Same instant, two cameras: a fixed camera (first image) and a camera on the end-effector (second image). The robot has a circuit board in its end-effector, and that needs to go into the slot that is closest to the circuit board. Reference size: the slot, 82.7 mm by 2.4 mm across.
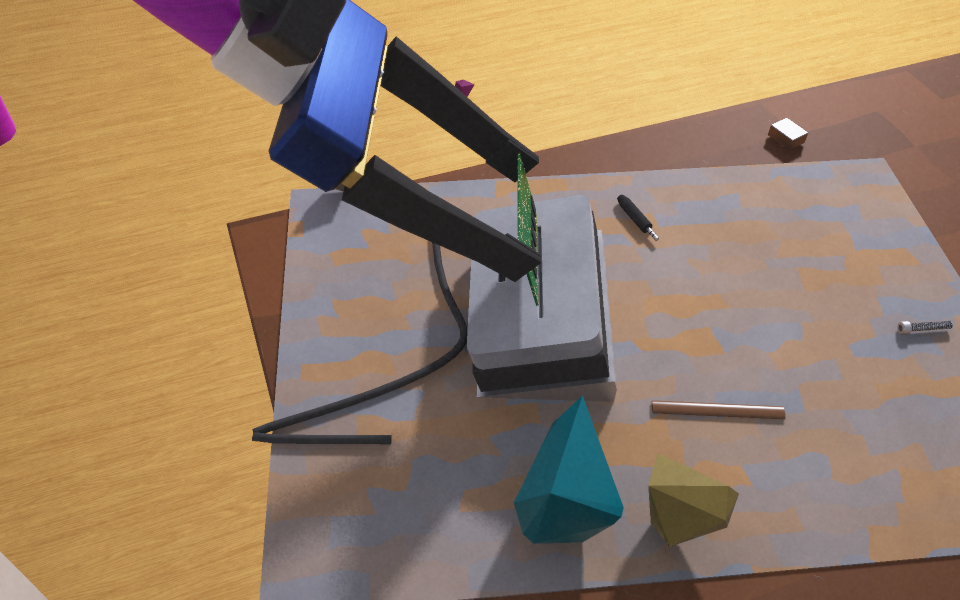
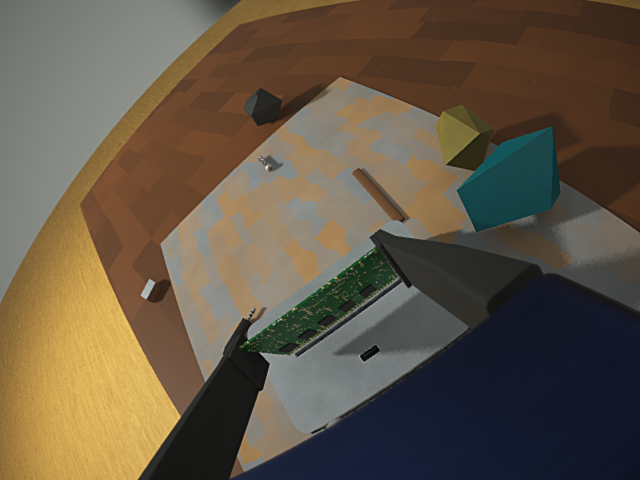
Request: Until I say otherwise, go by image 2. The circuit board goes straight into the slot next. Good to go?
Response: Yes. It's lined up and straight, so push it straight in.
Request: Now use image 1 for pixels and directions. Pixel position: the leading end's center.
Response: [536, 258]
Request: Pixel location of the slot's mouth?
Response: [539, 269]
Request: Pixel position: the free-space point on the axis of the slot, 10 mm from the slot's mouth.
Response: [536, 259]
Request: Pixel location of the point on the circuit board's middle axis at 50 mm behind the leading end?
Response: [520, 203]
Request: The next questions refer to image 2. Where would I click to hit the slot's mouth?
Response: [347, 319]
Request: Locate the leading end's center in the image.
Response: [342, 317]
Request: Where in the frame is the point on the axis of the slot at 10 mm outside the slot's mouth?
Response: [342, 317]
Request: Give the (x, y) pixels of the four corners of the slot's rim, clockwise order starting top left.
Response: [296, 353], [398, 279], [400, 282], [298, 356]
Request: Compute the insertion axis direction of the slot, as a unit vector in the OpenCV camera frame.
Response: [0.36, 0.32, 0.88]
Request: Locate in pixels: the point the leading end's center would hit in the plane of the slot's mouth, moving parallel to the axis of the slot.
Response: [347, 319]
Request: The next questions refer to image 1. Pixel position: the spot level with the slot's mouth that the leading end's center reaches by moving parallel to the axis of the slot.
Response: [539, 269]
